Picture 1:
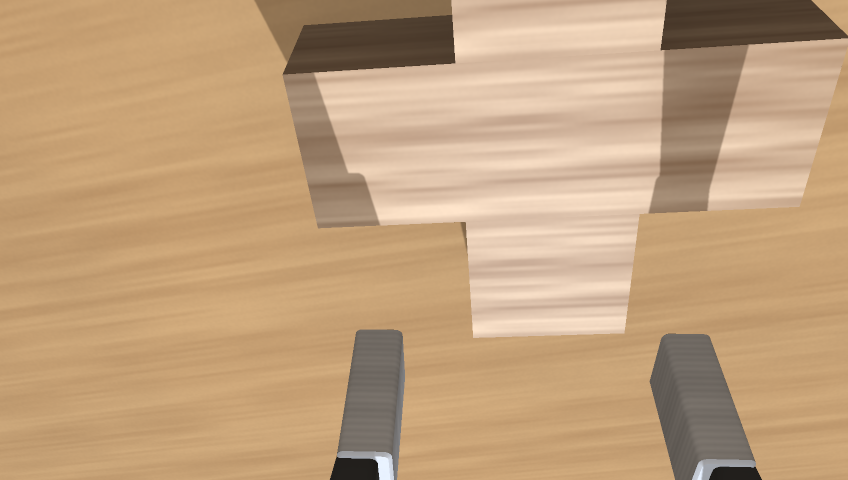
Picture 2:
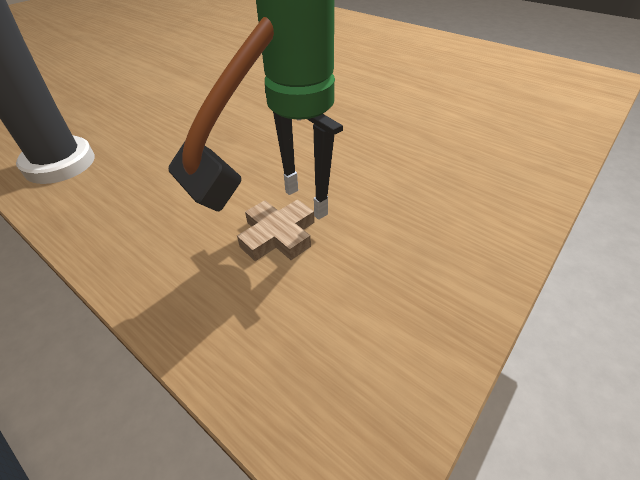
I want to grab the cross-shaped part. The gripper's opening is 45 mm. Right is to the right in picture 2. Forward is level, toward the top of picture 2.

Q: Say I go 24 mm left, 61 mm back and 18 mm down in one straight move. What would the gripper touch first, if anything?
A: The cross-shaped part
